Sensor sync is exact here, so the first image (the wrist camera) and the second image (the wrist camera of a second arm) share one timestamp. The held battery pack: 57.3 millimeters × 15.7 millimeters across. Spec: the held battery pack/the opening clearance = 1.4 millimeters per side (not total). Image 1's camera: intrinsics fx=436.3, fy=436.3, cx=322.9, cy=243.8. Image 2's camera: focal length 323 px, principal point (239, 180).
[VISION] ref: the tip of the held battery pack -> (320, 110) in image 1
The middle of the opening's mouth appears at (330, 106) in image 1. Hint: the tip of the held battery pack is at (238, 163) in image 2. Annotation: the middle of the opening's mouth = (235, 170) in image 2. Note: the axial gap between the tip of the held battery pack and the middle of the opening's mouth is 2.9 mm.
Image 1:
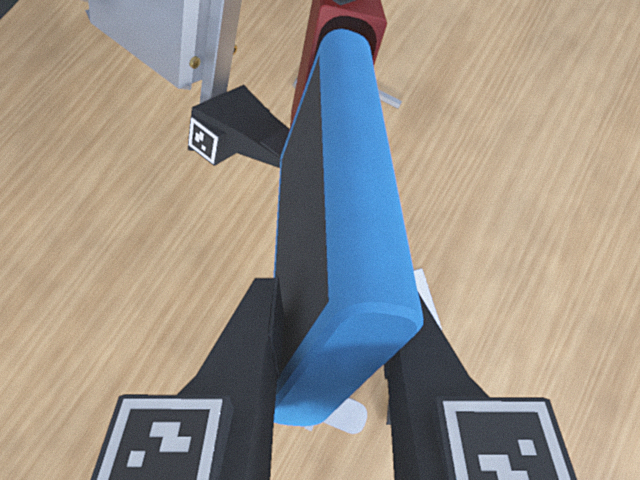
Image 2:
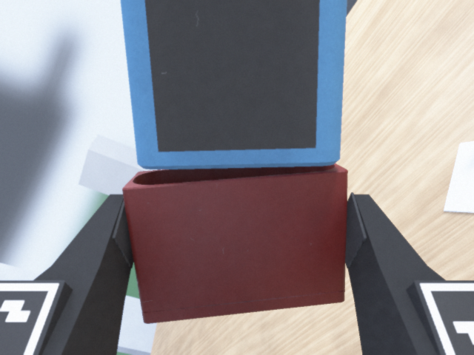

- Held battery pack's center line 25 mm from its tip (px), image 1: (322, 156)
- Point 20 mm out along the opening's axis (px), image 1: (332, 139)
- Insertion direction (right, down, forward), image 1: [-0.01, -0.74, 0.67]
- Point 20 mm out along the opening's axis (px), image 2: (230, 103)
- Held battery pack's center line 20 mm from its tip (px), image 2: (235, 92)
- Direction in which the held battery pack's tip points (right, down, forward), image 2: [0.03, 0.97, 0.23]
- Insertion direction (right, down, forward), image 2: [0.06, 0.97, 0.25]
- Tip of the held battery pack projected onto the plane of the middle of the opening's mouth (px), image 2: (238, 173)
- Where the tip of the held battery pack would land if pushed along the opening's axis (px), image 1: (320, 106)

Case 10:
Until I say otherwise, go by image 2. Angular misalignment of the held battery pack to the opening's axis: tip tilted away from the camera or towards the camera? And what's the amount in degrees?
1 degree towards

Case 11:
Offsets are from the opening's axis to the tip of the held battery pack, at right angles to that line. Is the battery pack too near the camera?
Yes

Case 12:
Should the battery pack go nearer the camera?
No

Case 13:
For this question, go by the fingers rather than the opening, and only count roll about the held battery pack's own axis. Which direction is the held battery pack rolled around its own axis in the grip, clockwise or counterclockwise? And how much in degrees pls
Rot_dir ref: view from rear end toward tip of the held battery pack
21 degrees clockwise

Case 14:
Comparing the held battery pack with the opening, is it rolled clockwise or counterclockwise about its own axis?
Clockwise

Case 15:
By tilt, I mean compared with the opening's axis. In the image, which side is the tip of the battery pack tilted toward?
Left

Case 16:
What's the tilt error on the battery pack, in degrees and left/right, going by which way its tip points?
2° left
